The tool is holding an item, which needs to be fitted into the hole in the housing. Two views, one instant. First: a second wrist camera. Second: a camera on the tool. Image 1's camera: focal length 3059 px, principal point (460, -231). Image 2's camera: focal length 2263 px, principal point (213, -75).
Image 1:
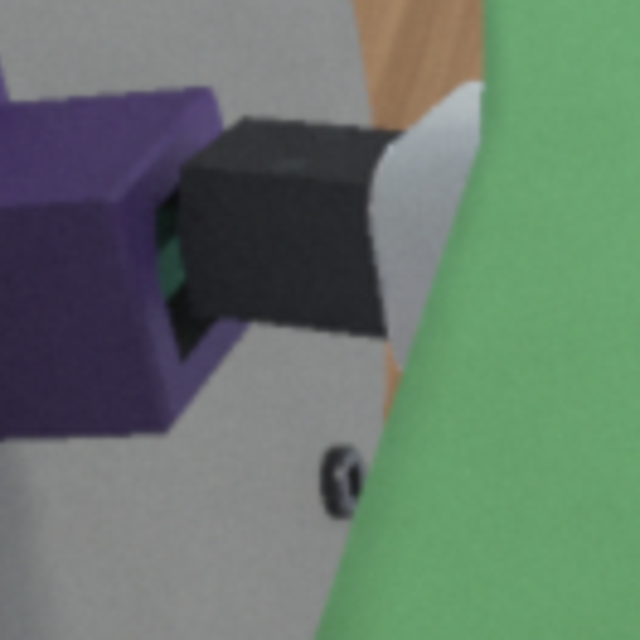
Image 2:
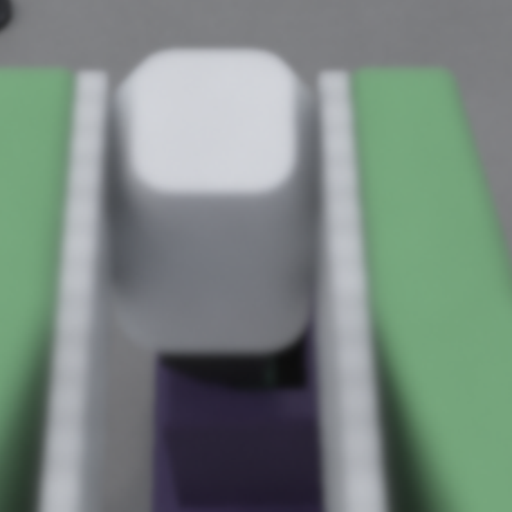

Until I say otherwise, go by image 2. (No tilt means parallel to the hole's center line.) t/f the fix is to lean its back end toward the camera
false
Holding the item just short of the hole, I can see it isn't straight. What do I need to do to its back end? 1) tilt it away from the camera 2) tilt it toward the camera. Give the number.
1
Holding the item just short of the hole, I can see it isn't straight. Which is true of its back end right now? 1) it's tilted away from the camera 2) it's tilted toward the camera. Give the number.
2
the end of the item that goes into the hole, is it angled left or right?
left
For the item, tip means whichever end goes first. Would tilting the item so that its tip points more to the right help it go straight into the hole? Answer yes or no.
yes
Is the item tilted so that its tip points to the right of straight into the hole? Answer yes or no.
no
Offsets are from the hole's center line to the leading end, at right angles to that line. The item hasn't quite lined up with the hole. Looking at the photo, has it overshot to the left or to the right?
It has overshot to the left.
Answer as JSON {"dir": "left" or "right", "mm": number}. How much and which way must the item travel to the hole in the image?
{"dir": "right", "mm": 2.5}
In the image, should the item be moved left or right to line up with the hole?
Right
